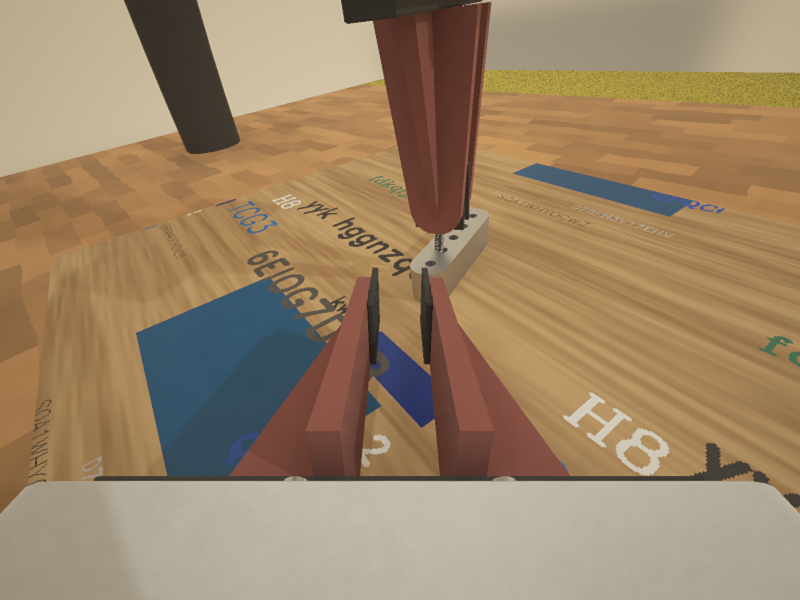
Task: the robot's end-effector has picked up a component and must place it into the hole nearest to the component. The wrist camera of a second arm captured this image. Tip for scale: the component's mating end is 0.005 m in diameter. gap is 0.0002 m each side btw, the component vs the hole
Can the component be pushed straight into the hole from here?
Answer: No. Swing the component's tail end 4.8 degrees left and 2.6 degrees away from the camera, pivoting on its tip. Move the component 0.18 cm right. Then slide it straight in.
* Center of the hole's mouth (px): (442, 249)
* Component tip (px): (438, 249)
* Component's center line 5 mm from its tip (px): (439, 241)
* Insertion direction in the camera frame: [0.11, 0.79, 0.61]
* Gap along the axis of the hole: 0.04 cm
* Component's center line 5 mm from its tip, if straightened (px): (438, 241)
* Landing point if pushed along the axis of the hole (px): (438, 250)
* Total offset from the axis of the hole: 0.19 cm
